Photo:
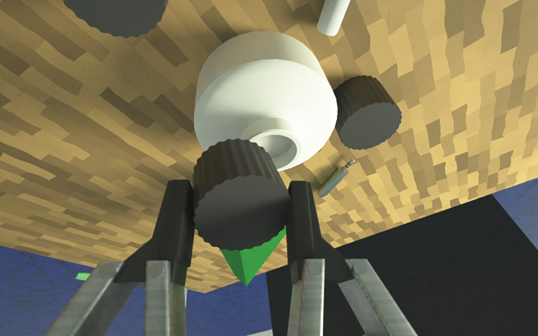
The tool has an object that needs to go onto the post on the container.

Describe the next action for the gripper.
Tilt the object's tail end 8 deg left and 16 deg farther from the camera, pivoting on its leading end. Shift the object 19.2 mm right and 2.3 mm farther from the camera. Then guide it straight on.
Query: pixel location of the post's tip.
(271, 153)
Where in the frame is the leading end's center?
(234, 174)
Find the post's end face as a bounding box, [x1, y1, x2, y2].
[242, 131, 301, 172]
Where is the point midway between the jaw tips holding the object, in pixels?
(241, 190)
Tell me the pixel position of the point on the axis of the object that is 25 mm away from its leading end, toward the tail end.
(243, 210)
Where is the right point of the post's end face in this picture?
(301, 150)
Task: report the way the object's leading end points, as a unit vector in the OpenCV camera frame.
[-0.25, -0.53, 0.81]
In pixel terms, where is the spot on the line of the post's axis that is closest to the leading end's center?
(275, 173)
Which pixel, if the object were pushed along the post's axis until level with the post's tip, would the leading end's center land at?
(233, 154)
